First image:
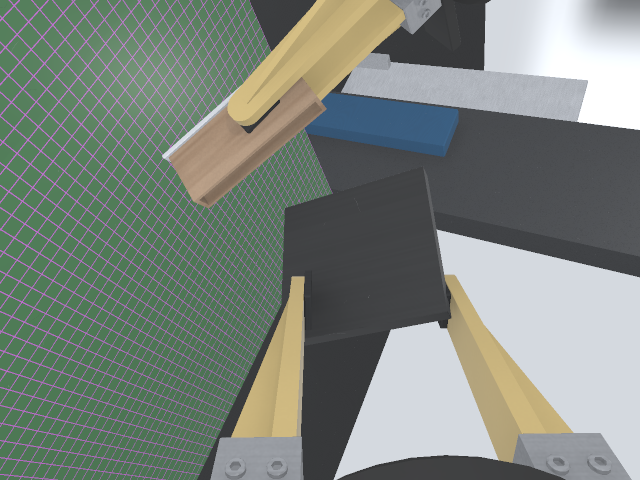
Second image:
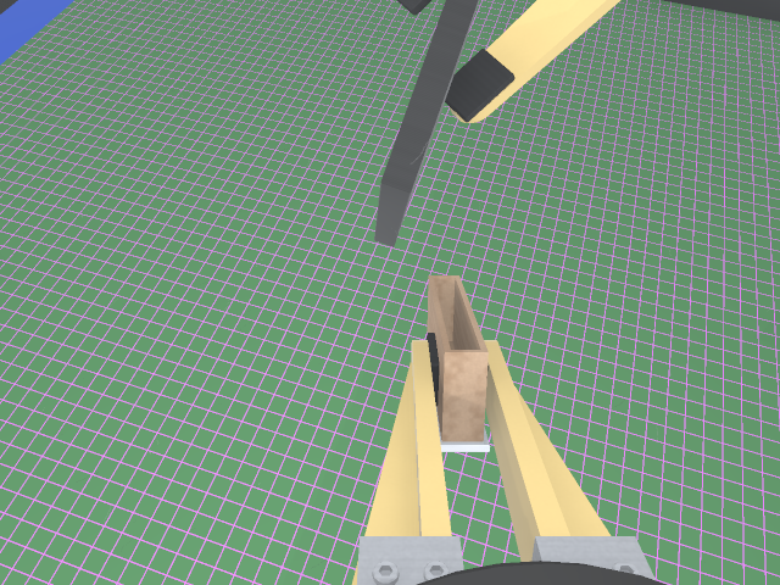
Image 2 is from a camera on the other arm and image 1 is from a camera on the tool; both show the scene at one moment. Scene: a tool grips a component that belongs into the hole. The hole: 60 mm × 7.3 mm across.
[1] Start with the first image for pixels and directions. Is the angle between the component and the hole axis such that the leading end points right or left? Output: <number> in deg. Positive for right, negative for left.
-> 26
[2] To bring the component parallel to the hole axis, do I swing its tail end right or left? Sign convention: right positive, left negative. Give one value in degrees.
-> 26
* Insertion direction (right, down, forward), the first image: [-0.52, -0.77, 0.37]
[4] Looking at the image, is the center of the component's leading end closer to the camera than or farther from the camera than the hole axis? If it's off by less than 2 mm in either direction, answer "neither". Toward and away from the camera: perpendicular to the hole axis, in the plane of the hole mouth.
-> Farther
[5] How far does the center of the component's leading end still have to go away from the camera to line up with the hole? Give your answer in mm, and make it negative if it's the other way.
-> -16.0
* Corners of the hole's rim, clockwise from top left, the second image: [433, 276], [455, 276], [480, 349], [450, 349]
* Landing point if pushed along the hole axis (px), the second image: [388, 332]
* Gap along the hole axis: 29.1 mm
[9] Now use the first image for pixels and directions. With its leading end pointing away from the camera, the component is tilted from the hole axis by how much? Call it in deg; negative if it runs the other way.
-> 18
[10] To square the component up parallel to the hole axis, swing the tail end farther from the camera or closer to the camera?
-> Farther
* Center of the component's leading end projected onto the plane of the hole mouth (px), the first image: [315, 141]
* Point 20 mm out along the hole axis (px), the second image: [455, 239]
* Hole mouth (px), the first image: [260, 155]
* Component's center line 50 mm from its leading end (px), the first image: [360, 306]
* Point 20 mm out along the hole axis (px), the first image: [284, 192]
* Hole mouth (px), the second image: [453, 307]
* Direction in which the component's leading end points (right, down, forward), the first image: [-0.01, -0.84, 0.55]
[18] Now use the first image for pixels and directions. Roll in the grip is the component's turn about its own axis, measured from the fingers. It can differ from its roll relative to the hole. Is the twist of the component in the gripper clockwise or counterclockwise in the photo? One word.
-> counterclockwise
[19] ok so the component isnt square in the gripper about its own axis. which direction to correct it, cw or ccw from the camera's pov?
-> cw
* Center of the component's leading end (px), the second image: [388, 221]
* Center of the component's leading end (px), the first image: [353, 192]
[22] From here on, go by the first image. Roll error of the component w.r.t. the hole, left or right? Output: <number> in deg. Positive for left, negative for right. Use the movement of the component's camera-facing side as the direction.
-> -1
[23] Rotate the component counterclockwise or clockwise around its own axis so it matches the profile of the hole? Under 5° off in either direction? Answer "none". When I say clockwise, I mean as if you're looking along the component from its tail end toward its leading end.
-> none
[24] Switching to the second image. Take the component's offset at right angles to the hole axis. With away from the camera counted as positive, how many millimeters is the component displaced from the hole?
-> -20.5 mm
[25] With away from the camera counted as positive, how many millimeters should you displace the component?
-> 20.5 mm
